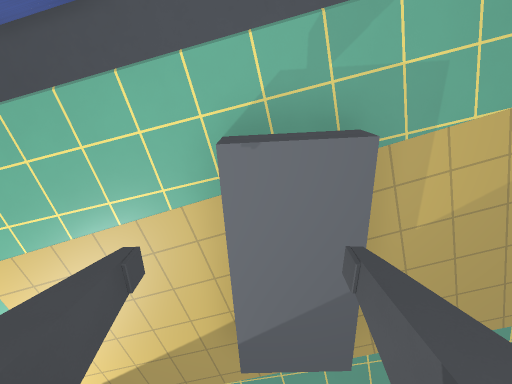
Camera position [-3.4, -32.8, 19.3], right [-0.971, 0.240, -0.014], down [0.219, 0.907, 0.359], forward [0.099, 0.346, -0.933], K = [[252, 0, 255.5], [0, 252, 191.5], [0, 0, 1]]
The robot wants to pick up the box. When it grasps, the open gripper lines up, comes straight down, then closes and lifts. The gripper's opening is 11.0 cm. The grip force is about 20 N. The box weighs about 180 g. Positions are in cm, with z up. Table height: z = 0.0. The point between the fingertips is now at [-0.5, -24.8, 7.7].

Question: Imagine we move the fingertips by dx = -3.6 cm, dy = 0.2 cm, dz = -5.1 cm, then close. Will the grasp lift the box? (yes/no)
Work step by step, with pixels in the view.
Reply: Open fingertips: [219, 210] and [371, 209]
Their height above the table: 2.6 cm
Way in: clear.
The fingers overlap it by 0.6 cm from their tips.
Width at the pads: 10.3 cm
Once gripped, the pads press on it head-on.
Weight: about 180 g
Center of mass: [293, 265], 5.7 cm horizontally from the middle of where it's gripped
The pads can hold that.
Answer: yes

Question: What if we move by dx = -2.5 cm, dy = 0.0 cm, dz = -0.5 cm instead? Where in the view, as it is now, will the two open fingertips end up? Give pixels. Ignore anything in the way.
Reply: [187, 246] and [385, 245]

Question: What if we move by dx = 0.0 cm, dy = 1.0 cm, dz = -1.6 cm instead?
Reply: [160, 257] and [337, 256]

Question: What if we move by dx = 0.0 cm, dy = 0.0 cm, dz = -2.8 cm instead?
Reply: [161, 233] and [330, 233]
